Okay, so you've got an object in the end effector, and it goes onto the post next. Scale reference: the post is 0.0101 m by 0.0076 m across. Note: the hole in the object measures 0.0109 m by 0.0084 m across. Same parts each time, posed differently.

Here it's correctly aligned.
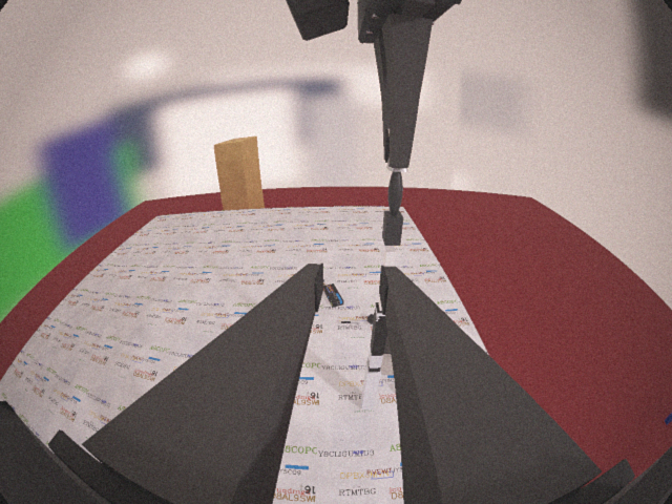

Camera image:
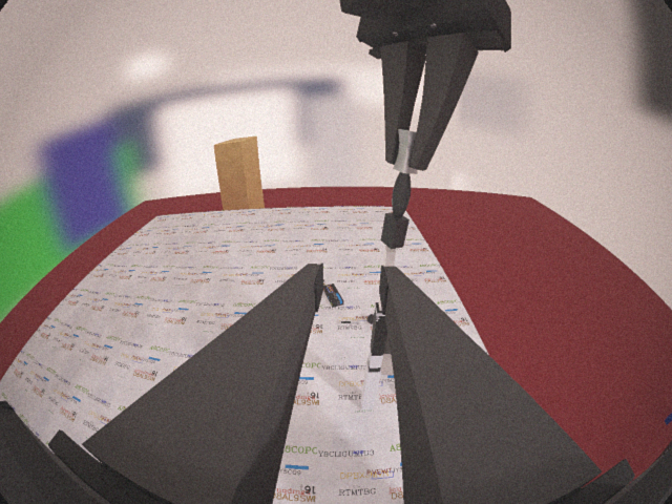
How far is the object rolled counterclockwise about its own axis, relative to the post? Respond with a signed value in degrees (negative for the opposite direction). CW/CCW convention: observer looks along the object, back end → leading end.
24
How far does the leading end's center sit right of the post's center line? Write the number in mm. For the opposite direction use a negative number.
0.9
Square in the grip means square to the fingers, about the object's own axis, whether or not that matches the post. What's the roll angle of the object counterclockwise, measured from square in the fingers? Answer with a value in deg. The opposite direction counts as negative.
-13
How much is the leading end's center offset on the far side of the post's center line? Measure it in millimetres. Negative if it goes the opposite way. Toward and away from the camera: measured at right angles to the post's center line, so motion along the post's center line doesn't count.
-4.7
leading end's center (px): x=391, y=243
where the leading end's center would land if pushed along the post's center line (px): x=391, y=251
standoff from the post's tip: 7.3 mm

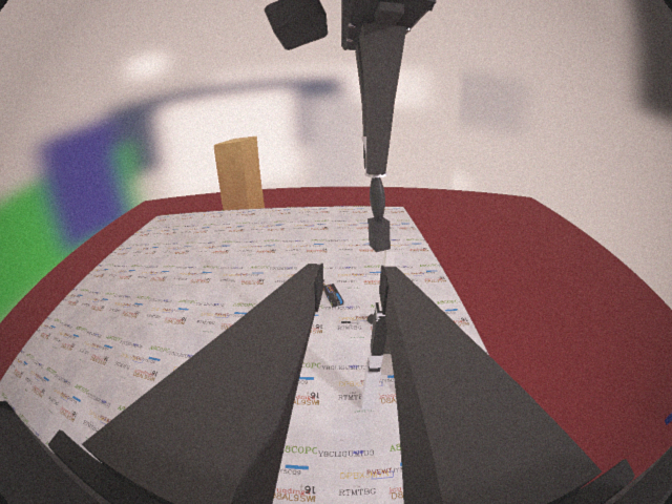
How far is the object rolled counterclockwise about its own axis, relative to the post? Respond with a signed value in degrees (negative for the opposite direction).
16
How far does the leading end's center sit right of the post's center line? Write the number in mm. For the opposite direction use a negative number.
-9.0
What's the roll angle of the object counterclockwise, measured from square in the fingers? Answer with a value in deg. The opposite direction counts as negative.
16
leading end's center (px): x=379, y=247
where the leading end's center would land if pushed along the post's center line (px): x=379, y=248
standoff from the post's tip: 1.5 mm

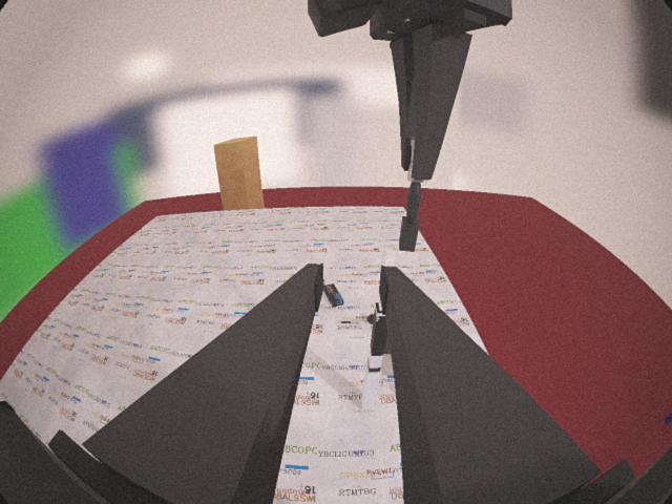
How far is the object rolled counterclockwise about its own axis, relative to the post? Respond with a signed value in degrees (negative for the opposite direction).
-11
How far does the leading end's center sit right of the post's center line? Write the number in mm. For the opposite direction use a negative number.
13.3
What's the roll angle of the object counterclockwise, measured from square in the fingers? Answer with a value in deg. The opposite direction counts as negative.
-18
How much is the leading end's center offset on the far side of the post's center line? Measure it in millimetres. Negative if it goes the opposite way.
4.2
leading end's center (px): x=406, y=246
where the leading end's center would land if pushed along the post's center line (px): x=406, y=248
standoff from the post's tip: 2.1 mm

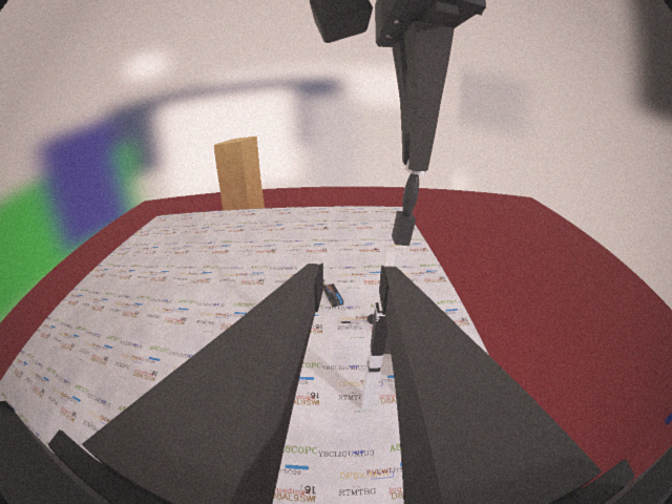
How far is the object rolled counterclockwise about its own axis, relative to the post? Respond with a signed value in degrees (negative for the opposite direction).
0
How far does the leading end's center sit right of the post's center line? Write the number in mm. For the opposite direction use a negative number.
7.6
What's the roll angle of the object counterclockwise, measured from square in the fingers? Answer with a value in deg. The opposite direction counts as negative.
1
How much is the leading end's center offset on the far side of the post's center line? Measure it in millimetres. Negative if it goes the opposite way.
5.3
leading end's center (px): x=400, y=241
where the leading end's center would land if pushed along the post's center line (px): x=399, y=246
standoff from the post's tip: 5.6 mm

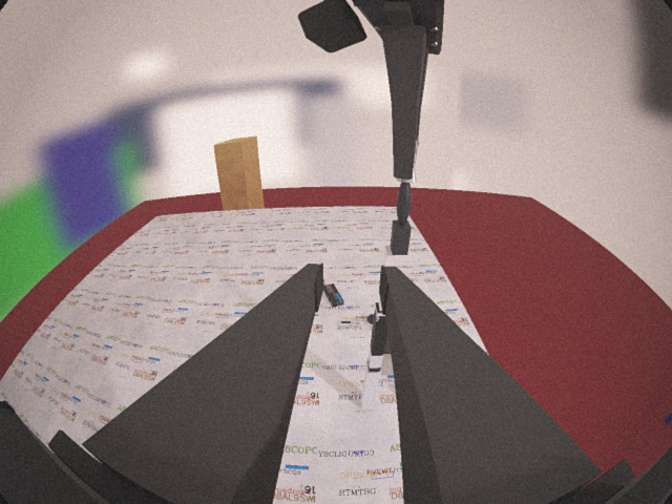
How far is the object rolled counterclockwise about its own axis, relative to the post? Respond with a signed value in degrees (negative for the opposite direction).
-4
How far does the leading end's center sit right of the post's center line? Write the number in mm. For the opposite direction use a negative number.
7.2
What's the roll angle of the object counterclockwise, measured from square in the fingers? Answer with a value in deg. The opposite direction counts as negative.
16
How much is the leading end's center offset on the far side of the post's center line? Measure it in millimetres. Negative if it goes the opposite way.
-1.4
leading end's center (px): x=398, y=250
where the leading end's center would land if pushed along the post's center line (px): x=398, y=250
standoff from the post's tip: 0.2 mm
